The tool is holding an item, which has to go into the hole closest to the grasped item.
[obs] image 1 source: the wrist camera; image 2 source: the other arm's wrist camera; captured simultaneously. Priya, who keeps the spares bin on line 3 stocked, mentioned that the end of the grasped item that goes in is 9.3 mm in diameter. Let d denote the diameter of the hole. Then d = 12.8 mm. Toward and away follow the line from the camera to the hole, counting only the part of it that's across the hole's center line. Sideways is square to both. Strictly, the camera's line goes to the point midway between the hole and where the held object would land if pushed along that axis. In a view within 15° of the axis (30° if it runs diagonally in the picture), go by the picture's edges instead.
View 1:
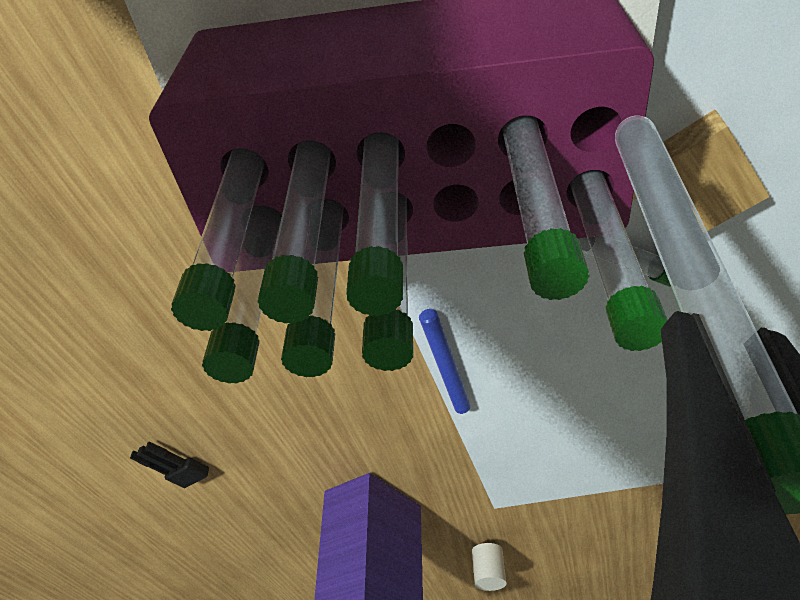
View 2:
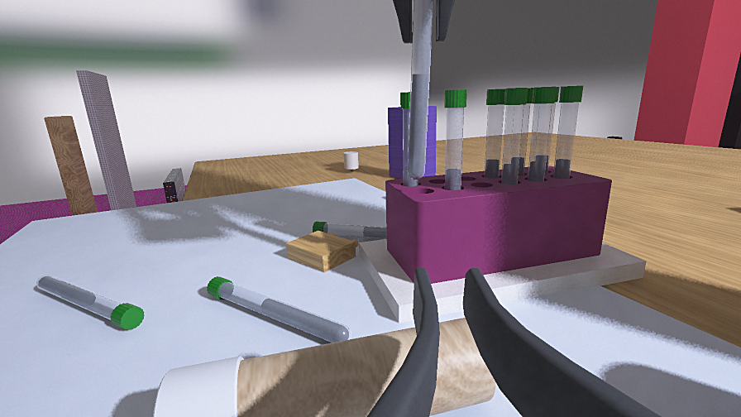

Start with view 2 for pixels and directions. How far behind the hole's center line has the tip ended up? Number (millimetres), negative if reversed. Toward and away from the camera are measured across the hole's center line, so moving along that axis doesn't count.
-6.8

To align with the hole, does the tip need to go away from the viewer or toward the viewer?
Away

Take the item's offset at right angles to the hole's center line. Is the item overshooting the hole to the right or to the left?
left

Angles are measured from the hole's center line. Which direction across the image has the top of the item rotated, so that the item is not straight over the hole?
Right
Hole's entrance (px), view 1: (596, 129)
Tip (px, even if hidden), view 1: (631, 126)
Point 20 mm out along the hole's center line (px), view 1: (614, 174)
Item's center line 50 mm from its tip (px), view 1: (691, 262)
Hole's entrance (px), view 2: (422, 190)
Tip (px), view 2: (415, 179)
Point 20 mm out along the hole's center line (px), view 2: (423, 155)
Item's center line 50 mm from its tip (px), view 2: (420, 81)
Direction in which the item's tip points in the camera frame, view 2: [-0.01, 0.96, 0.29]
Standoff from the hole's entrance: 8.2 mm
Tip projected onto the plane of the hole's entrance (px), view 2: (415, 194)
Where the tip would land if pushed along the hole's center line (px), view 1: (622, 109)
